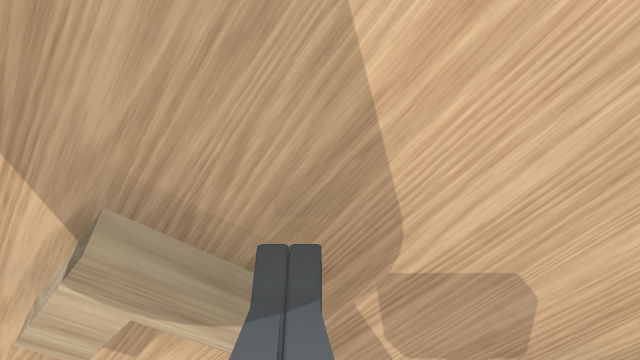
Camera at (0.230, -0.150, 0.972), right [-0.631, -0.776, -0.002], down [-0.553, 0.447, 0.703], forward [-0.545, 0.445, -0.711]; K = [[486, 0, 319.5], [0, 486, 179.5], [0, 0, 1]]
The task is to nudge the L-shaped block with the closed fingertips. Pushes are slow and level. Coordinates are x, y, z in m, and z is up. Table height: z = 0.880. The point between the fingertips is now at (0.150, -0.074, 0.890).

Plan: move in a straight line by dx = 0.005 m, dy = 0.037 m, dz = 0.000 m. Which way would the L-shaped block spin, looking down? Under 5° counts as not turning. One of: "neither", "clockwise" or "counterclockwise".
neither

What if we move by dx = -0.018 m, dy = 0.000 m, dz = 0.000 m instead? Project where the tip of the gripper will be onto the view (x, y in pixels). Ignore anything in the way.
(330, 282)

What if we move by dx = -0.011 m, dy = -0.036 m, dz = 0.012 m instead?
(428, 258)
